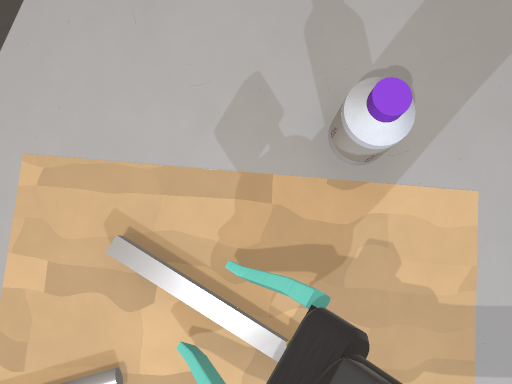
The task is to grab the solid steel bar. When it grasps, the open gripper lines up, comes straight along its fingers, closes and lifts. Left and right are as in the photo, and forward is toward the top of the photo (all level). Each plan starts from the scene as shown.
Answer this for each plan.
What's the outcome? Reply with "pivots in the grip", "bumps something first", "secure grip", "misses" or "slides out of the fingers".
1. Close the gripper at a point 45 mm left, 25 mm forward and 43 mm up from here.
misses
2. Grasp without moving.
secure grip
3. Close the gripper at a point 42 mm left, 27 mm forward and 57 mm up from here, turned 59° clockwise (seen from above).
misses
